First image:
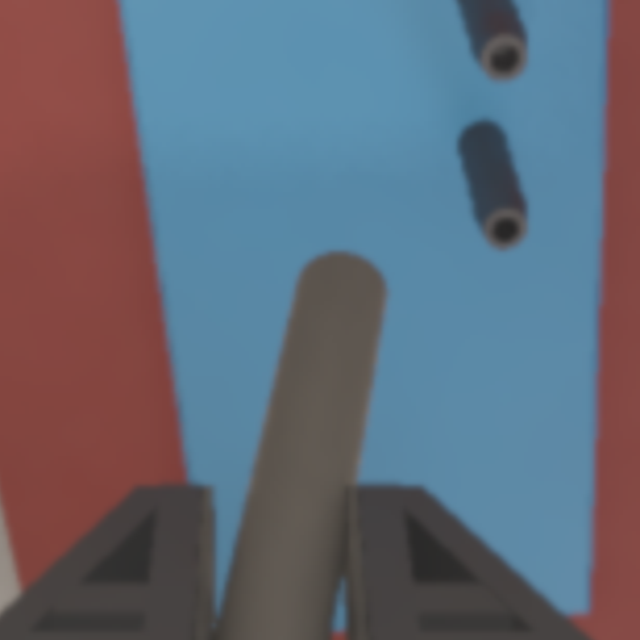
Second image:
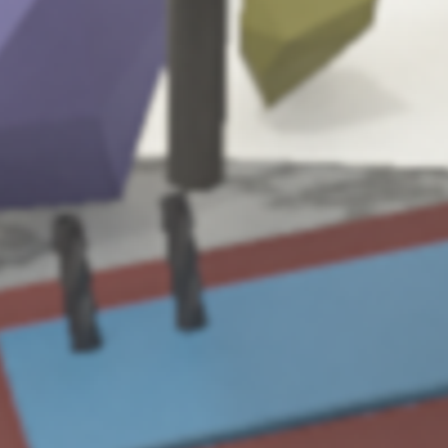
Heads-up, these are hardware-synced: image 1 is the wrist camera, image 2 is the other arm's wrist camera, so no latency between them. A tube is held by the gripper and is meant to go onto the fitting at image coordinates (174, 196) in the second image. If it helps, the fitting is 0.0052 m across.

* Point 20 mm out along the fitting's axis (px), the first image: (533, 333)
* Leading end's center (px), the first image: (342, 289)
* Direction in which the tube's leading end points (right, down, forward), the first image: [0.14, -0.69, 0.71]
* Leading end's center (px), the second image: (195, 179)
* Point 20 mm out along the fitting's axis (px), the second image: (155, 63)
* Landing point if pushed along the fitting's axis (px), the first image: (339, 252)
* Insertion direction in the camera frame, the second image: [0.12, 0.91, 0.39]
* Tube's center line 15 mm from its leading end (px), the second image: (197, 78)
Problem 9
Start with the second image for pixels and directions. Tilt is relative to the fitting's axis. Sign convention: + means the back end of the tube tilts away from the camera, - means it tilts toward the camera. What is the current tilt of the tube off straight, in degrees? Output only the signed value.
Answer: -7.9
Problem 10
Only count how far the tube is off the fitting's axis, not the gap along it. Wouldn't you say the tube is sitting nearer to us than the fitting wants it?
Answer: Yes
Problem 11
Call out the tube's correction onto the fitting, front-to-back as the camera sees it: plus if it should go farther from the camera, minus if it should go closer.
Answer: +15 mm
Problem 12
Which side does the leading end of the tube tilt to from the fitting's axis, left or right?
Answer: Left
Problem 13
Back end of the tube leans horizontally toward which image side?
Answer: Right
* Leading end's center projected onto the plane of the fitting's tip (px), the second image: (202, 231)
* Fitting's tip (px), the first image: (505, 229)
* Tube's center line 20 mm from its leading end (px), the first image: (314, 429)
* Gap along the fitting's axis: 7 mm
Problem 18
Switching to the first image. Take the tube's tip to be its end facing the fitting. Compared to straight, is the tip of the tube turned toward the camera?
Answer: Yes
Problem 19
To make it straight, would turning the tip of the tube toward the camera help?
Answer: No
